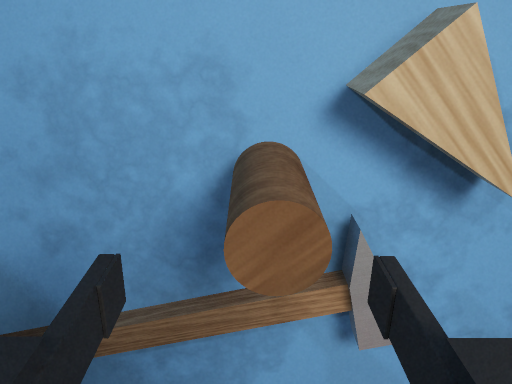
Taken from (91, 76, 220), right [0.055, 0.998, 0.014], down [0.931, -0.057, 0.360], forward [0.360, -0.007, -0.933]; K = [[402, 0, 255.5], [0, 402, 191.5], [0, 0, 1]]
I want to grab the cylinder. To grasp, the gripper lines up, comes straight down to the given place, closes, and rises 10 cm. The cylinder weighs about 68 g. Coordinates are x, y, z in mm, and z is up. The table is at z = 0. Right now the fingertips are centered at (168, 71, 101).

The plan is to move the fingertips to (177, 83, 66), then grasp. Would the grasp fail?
No.

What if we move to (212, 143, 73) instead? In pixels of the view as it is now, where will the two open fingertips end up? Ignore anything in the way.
(319, 317) and (507, 318)

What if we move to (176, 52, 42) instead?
(124, 226) and (298, 227)

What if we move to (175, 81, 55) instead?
(178, 232) and (364, 233)

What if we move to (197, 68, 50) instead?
(159, 270) and (333, 271)

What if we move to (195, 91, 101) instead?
(190, 337) and (420, 338)

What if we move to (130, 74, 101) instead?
(113, 171) and (386, 174)

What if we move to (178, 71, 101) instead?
(128, 302) and (368, 303)

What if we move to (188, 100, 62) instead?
(220, 263) and (407, 264)
